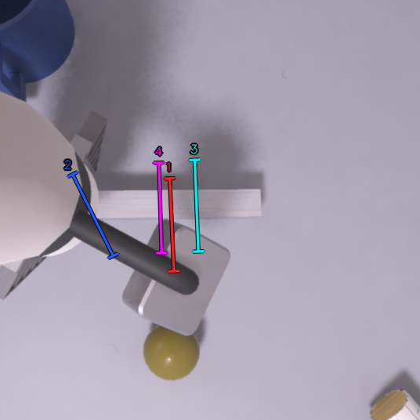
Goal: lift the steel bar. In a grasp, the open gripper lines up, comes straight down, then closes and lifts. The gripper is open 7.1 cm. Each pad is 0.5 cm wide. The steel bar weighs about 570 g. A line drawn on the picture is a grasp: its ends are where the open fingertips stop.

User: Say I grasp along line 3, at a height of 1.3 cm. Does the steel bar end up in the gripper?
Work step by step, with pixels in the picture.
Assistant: Open fingertips: (194, 159) and (198, 251)
Way in: clear.
The fingers overlap it by 1.3 cm from their tips.
Width at the pads: 1.9 cm
Once gripped, the pads press on it head-on.
Weight: about 570 g
Center of mass: (169, 205), 2.1 cm horizontally from the middle of where it's gripped
The pads can hold that.
Answer: Yes
